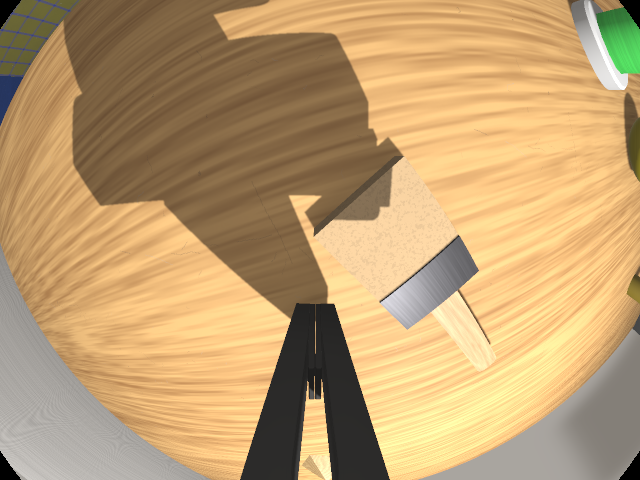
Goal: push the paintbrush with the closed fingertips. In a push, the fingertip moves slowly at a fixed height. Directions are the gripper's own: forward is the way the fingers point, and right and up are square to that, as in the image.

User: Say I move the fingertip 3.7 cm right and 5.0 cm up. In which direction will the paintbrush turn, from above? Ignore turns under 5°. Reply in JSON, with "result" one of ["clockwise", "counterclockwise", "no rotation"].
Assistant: {"result": "clockwise"}

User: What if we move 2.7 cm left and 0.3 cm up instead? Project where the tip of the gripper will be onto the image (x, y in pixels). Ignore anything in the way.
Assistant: (262, 315)

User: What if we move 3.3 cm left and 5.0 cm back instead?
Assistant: (225, 400)
